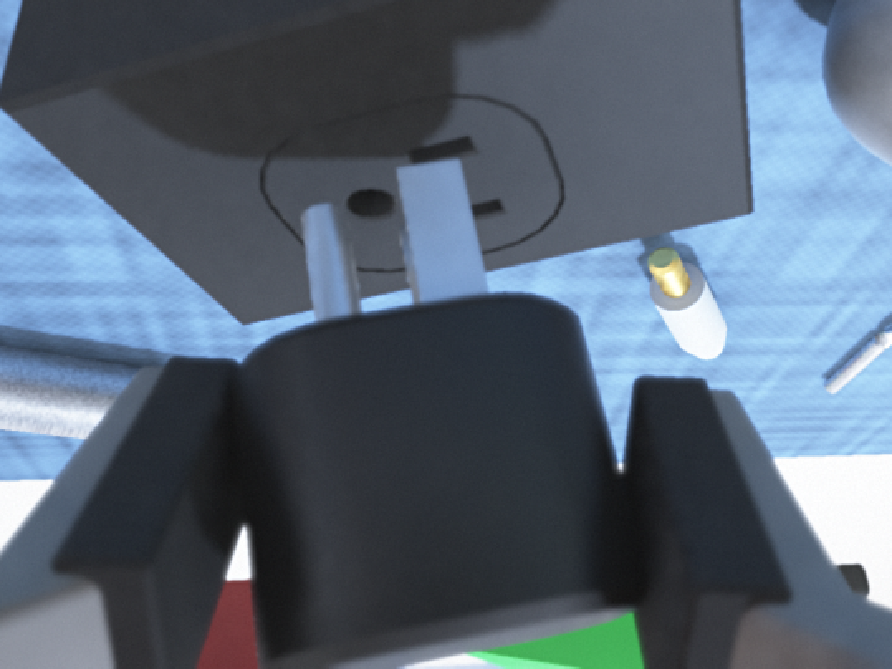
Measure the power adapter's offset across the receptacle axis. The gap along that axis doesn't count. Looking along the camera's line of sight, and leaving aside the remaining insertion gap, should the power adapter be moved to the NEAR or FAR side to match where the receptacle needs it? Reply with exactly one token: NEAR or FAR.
FAR
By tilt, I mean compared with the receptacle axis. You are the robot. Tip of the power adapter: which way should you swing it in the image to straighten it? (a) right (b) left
a
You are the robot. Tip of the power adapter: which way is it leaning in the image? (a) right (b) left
b
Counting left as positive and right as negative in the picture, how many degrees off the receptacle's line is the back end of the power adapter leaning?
-7°
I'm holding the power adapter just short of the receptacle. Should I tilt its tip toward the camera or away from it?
Away from the camera.
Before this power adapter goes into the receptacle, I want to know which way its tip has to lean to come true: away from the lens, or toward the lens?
Away from the lens
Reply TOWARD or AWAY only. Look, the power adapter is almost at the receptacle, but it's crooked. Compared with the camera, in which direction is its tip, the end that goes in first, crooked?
TOWARD
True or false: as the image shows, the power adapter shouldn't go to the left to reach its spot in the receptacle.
True
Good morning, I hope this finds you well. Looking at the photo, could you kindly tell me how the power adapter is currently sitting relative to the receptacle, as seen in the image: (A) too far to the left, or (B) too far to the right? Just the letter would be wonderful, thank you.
A
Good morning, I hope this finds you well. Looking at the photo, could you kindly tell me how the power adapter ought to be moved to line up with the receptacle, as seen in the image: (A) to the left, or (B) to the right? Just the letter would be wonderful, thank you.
B
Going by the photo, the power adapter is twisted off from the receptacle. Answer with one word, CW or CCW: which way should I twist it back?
CCW
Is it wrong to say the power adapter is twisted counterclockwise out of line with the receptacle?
Yes
